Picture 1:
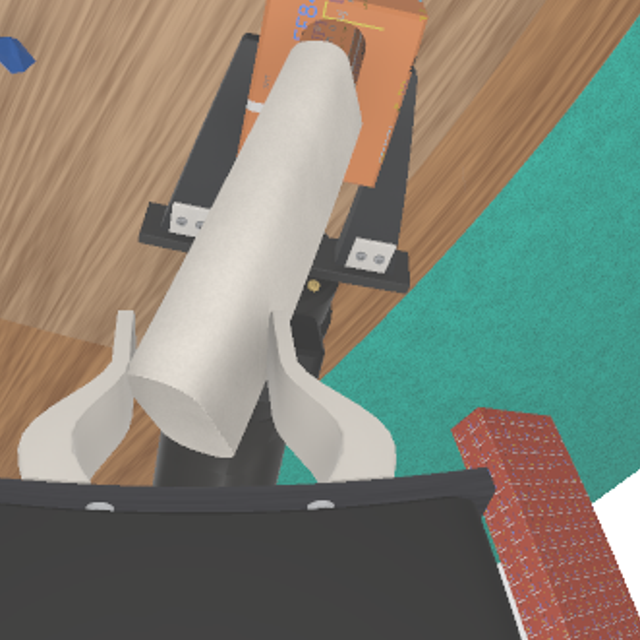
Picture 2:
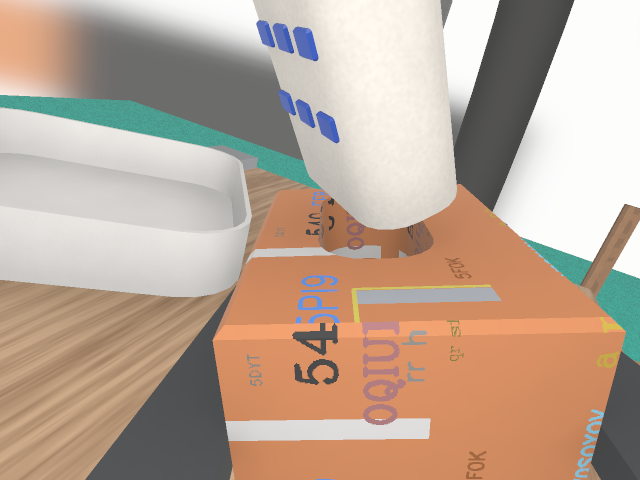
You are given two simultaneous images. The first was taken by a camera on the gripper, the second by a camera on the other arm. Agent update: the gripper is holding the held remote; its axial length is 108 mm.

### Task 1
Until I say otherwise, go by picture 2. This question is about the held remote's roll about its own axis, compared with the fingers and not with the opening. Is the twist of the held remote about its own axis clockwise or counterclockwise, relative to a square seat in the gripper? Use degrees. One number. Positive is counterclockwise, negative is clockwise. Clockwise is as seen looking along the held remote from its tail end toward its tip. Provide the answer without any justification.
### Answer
21
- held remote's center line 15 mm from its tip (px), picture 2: (357, 104)

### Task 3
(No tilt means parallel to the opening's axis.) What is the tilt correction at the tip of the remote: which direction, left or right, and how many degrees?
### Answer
Left, 11°

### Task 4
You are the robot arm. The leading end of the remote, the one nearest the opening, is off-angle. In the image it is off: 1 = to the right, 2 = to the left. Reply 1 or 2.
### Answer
1
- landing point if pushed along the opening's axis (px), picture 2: (372, 219)
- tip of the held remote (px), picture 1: (326, 90)
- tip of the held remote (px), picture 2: (373, 178)
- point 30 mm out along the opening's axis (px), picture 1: (325, 128)

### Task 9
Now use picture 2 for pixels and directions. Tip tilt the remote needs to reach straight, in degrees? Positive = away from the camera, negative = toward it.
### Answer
-16°
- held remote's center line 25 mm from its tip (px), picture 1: (303, 148)

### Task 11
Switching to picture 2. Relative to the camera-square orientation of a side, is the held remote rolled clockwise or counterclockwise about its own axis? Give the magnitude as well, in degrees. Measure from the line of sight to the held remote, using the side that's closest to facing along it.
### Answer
24° counterclockwise
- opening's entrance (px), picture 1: (325, 76)
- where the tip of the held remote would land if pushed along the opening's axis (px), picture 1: (326, 77)
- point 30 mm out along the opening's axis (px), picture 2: (370, 58)

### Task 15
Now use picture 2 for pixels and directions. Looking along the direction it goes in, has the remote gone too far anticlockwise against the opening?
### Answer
Yes

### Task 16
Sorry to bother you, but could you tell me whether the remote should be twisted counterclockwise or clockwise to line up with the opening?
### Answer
Clockwise
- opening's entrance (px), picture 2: (370, 219)

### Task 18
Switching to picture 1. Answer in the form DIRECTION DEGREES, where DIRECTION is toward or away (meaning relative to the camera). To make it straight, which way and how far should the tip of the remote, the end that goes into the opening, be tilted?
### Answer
away 12
